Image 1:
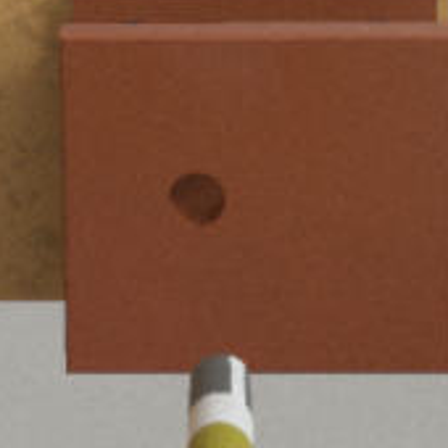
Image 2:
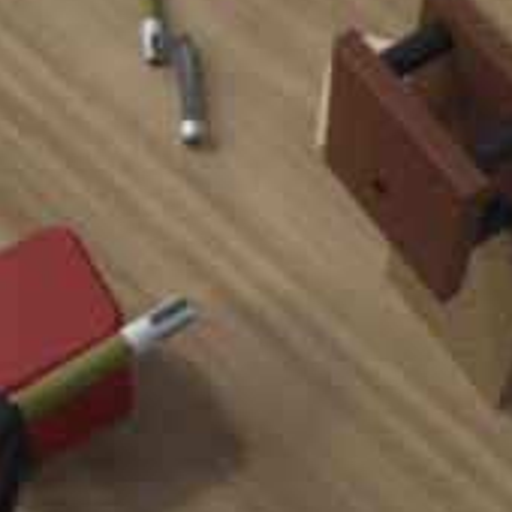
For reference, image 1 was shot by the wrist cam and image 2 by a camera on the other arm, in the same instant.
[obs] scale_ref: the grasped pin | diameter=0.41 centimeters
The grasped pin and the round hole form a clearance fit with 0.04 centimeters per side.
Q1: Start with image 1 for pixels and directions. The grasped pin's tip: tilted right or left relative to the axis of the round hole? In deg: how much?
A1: 0°
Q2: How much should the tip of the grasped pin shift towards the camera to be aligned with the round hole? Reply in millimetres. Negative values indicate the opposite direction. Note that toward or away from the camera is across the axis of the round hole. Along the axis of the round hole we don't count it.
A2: 0
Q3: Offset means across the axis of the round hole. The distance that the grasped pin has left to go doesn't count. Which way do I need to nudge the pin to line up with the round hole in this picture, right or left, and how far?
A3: Left, 2 mm
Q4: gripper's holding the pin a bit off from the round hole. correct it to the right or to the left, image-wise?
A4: to the left
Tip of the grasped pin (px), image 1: (219, 383)
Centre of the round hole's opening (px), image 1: (196, 199)
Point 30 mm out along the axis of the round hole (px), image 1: (193, 346)
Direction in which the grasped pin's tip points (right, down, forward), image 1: [0.03, -0.14, 0.99]
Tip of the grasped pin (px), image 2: (187, 307)
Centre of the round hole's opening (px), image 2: (381, 191)
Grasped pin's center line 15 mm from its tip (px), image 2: (96, 363)
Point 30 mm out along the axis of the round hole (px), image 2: (214, 293)
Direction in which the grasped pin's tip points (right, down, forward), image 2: [0.84, -0.45, 0.31]
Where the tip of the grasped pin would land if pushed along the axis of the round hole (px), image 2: (384, 187)
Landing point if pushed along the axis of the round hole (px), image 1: (217, 204)
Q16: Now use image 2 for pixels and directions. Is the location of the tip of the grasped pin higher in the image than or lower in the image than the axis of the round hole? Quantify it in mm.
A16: 0 mm
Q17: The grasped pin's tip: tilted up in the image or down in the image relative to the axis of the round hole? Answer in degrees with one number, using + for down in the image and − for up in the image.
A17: 0
